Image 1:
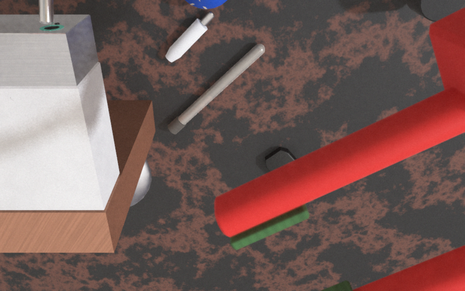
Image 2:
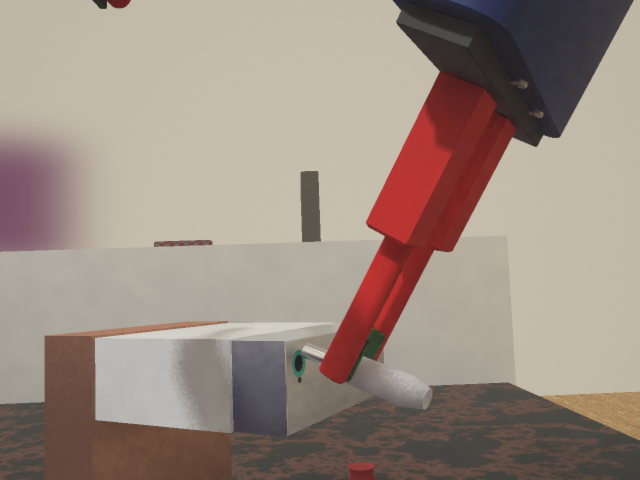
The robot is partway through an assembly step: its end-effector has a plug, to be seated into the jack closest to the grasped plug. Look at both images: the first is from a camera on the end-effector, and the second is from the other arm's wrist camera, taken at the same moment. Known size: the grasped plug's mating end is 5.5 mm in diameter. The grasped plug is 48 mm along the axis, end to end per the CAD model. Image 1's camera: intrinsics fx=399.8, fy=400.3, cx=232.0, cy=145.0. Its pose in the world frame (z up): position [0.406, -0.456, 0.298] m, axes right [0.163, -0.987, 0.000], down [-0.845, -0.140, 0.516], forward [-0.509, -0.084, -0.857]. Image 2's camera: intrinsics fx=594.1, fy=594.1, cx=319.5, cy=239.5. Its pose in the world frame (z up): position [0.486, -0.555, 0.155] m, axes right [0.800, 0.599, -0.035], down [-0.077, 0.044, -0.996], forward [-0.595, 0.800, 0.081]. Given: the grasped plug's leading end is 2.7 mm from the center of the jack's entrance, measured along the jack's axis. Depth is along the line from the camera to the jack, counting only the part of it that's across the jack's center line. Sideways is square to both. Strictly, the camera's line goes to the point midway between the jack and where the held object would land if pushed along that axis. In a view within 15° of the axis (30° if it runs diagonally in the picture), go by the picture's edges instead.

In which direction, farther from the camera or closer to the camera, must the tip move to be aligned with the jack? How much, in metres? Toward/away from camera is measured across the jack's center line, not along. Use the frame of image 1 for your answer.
farther, 0.0046 m
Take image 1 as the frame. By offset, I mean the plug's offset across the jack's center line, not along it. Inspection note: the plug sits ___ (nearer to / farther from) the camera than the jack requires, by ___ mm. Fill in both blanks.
Nearer to, 4.6 mm
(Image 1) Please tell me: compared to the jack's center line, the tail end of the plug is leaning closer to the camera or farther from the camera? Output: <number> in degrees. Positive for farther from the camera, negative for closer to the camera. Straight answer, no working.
+13.8
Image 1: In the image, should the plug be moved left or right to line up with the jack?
Right
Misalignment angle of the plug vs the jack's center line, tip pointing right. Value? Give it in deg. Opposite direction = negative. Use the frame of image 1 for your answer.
-11.4
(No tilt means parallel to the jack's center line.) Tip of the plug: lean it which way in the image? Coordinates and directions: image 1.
Right
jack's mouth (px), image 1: (51, 27)
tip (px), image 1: (46, 24)
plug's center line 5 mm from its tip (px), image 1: (46, 11)
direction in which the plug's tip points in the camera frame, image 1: [-0.08, 0.97, 0.24]
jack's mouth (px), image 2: (298, 363)
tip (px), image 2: (304, 349)
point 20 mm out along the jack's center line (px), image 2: (349, 364)
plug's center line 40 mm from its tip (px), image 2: (405, 390)
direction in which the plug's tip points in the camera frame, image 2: [-0.82, -0.22, 0.53]
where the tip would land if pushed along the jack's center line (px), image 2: (297, 349)
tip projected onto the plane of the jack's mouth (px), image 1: (48, 30)
